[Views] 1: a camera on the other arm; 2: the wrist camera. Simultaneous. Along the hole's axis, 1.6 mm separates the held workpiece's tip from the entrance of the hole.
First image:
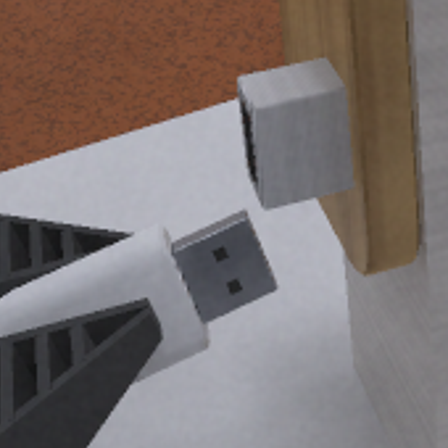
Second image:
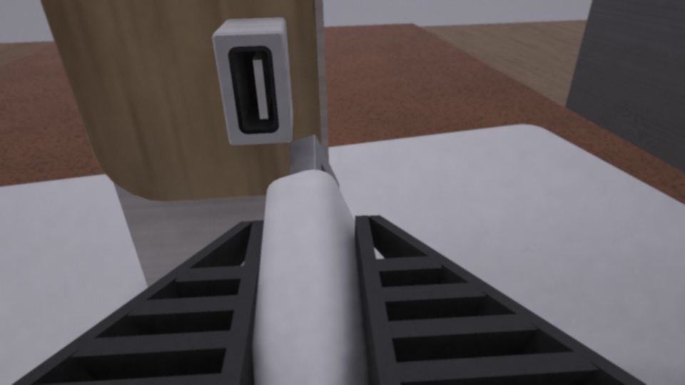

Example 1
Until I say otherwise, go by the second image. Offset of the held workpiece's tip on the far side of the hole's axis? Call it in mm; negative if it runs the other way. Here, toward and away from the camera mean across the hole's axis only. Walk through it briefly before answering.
The second image: tip at [315, 163], hole at [254, 92]
The first image: tip at [262, 248], hole at [249, 143]
Let g be the gap along the axis, d the offset away from the second image's camera, and s the offset to the right in the second image
s ≈ 10.6 mm
In the second image it looks 8.3 mm out along the axis: 0.3 g + 0.92 d - 0.24 s = 8.3
In the first image it looks 1.4 mm out along the axis: 0.99 g + 0.09 d - 0.11 s = 1.4
Solving: g = 1.6 mm, d = 11.3 mm
Answer: 11.3
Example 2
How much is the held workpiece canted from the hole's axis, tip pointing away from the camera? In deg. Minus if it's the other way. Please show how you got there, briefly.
If it were straight, the held workpiece would be seen about 26° from end-on
It's seen about 40° from end-on
Its back end leans 40 - 26 = 14° further from the camera, so its tip points nearer to the camera
Answer: -14
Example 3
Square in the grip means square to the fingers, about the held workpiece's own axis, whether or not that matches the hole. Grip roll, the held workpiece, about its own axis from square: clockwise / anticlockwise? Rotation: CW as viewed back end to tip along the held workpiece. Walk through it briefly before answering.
Across its tip, its midline runs from [303, 167] to [328, 159]
Square in the fingers, that would run from [302, 164] to [328, 163]
So it's rolled about 19° anticlockwise
Answer: Anticlockwise
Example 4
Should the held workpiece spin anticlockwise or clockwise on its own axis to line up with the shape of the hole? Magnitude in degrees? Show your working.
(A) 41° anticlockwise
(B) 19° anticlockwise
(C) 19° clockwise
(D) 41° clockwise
Across its tip, its midline runs from [303, 167] to [328, 159]
Matched to the hole, that would run from [302, 164] to [328, 163]
So it's rolled about 19° anticlockwise
Answer: C
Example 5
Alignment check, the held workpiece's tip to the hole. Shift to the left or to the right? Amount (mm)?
10.6 mm left
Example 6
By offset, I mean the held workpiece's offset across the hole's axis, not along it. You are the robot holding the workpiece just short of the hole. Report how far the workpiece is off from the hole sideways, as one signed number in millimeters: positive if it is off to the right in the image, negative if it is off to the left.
+10.6 mm
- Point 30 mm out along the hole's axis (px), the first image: [48, 191]
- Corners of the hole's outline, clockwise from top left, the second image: [232, 51], [266, 50], [275, 128], [243, 130]
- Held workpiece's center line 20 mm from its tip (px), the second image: [318, 256]
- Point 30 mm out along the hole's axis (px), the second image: [229, 180]
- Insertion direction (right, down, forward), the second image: [-0.10, -0.50, 0.86]
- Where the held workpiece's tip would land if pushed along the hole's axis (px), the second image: [315, 159]
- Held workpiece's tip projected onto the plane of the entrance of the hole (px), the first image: [272, 246]
